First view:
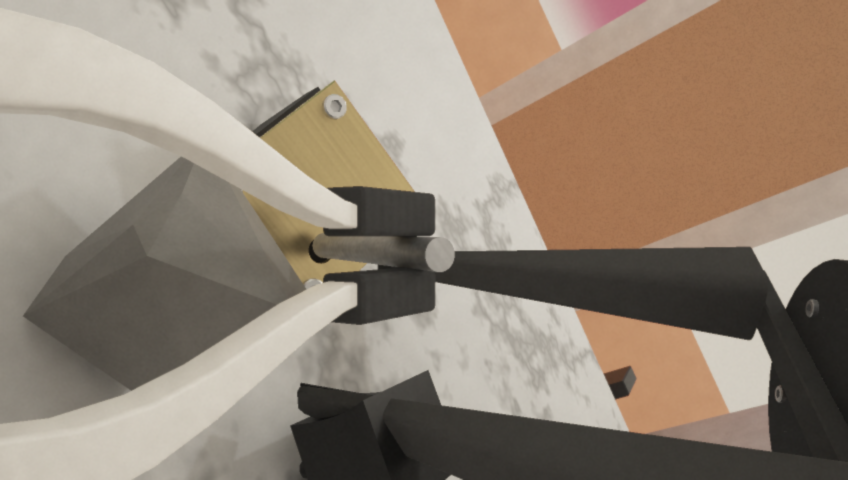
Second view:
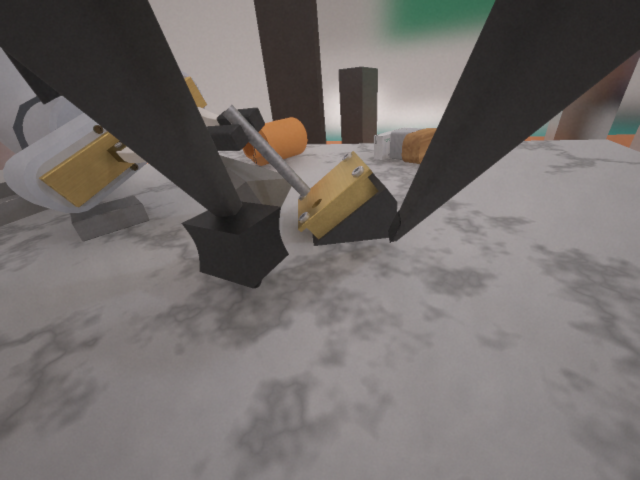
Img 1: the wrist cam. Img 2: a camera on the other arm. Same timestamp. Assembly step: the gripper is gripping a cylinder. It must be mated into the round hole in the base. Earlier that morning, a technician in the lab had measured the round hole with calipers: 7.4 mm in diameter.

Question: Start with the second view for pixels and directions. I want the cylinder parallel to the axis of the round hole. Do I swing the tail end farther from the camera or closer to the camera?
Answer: farther
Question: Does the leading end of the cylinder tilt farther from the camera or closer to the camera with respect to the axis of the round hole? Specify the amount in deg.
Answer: farther, 1.8 deg
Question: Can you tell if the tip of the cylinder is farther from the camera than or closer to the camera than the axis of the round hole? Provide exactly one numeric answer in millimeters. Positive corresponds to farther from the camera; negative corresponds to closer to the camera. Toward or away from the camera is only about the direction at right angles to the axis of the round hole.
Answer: 2.6
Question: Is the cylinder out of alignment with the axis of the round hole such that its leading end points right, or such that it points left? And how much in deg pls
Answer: left, 0.2 deg
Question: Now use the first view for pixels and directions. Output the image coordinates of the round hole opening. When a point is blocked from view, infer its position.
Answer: x=321, y=250
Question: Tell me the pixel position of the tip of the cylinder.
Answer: x=324, y=245
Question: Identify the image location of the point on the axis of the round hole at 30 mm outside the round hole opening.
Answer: x=368, y=253
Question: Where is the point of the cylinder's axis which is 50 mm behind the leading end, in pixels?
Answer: x=425, y=253
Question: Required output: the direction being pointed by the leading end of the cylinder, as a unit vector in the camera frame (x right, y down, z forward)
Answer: [-0.53, -0.02, 0.85]
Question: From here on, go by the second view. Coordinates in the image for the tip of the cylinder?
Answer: x=306, y=192
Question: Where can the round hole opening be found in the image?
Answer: x=316, y=203
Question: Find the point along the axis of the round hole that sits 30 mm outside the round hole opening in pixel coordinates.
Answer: x=278, y=163
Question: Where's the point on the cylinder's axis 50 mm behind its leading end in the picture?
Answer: x=236, y=118
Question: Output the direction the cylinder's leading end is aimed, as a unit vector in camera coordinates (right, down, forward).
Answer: [0.65, 0.63, 0.43]
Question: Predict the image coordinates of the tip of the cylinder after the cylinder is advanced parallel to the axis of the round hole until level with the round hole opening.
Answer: x=315, y=202
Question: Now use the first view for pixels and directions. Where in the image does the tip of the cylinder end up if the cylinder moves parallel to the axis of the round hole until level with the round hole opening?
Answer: x=313, y=244
